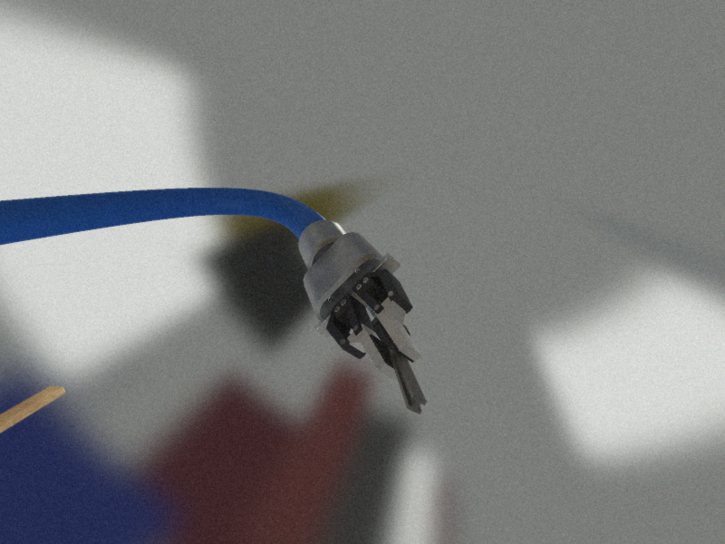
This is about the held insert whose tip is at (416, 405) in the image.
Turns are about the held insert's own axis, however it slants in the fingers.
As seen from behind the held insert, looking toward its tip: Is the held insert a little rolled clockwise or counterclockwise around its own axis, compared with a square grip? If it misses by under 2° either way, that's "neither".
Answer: clockwise

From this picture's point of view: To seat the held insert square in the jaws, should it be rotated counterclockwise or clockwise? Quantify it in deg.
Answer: clockwise, 17°

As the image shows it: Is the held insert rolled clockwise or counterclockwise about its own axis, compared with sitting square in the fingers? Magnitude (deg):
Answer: counterclockwise, 17°

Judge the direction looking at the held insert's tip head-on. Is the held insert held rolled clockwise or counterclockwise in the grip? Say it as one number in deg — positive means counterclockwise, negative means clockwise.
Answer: +17
